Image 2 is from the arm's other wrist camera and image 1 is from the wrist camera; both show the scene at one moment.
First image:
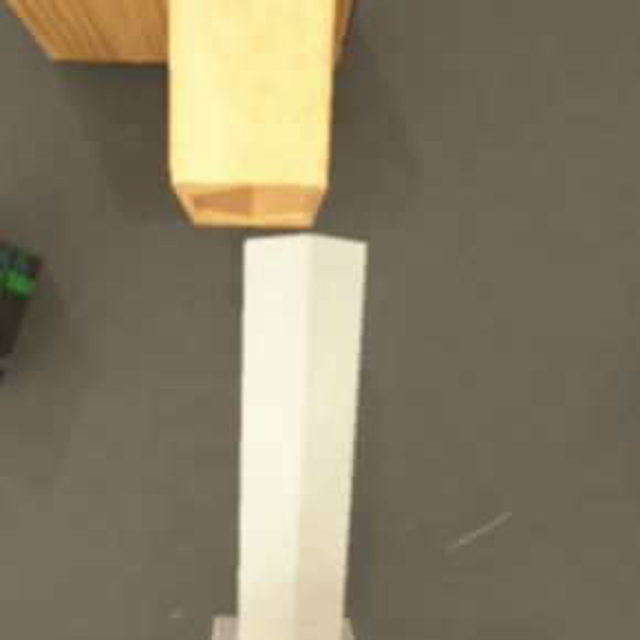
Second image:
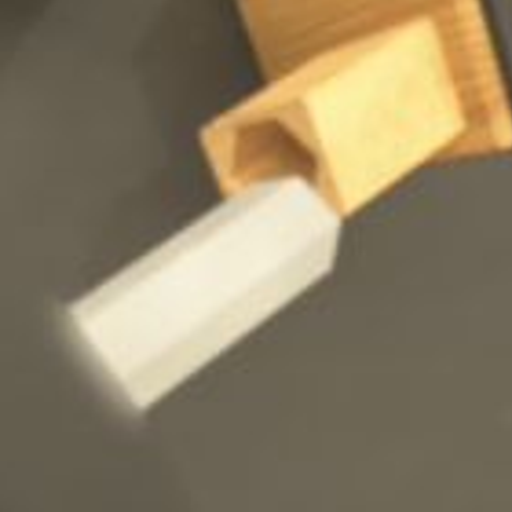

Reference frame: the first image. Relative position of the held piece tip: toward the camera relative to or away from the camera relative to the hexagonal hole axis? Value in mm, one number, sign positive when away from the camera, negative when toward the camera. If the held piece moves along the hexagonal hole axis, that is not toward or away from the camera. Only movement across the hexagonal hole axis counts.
-8.3
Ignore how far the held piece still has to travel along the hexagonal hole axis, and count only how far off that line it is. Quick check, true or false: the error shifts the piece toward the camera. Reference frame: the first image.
True
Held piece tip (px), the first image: (302, 248)
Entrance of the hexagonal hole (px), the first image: (251, 207)
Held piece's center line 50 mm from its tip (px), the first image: (291, 528)
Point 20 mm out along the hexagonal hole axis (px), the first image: (248, 319)
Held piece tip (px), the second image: (290, 226)
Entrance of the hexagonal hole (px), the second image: (269, 171)
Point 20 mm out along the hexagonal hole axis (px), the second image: (199, 217)
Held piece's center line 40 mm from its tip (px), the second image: (140, 332)
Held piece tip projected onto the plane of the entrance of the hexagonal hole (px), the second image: (319, 205)
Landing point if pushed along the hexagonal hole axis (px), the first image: (304, 194)
